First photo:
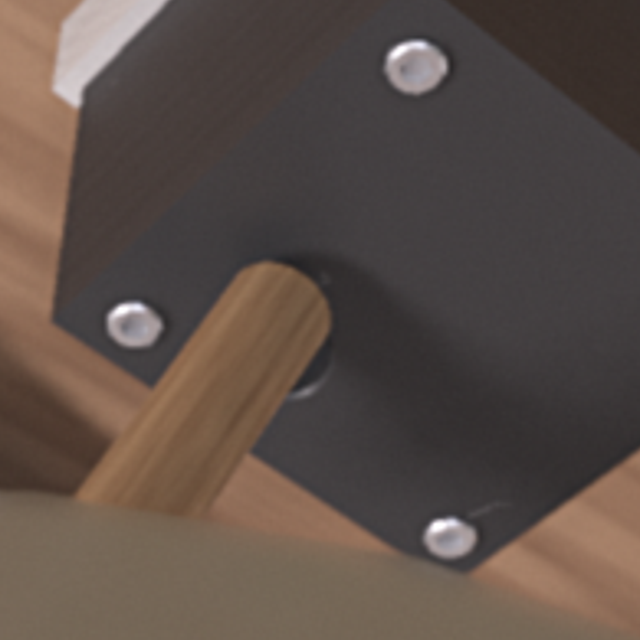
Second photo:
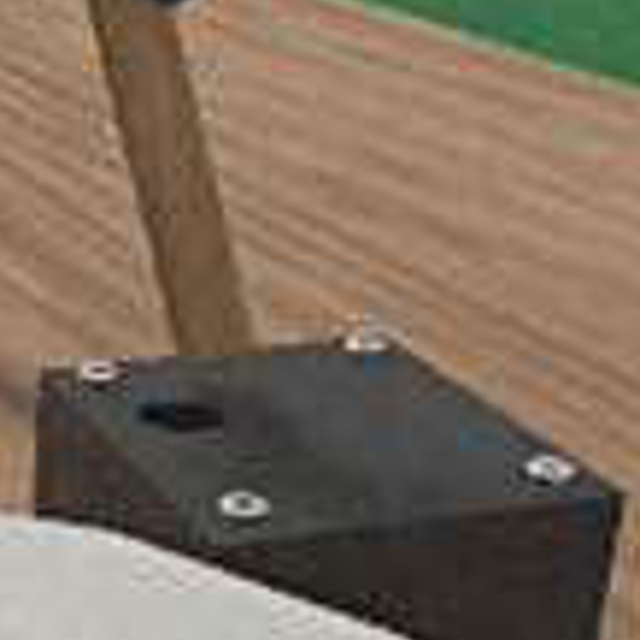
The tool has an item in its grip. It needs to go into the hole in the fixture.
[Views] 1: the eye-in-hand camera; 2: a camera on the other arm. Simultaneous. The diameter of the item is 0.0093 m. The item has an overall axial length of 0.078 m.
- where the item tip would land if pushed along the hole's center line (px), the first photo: (283, 277)
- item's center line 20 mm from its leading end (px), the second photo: (176, 192)
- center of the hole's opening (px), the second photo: (180, 415)
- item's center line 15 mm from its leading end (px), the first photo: (213, 403)

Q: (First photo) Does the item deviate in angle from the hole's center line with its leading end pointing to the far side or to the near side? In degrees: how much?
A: far side, 2°

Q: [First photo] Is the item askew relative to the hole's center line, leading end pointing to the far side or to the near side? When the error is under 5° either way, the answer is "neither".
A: neither
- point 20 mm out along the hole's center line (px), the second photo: (194, 246)
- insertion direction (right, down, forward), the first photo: [0.09, -0.70, 0.71]
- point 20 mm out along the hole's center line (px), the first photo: (273, 507)

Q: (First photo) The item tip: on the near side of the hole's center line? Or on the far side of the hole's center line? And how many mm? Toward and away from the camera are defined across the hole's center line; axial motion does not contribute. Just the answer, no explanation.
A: near side, 9.2 mm
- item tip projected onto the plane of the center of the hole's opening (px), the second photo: (215, 391)
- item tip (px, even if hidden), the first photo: (282, 304)

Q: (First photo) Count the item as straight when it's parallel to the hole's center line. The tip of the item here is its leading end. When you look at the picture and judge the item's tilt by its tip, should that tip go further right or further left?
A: The tip should go further left.

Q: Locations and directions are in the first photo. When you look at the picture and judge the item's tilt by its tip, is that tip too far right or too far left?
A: The tip is too far right.
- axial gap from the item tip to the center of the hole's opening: 3.9 mm
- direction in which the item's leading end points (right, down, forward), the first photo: [0.45, -0.62, 0.65]
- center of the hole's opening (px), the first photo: (277, 357)
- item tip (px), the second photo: (218, 359)
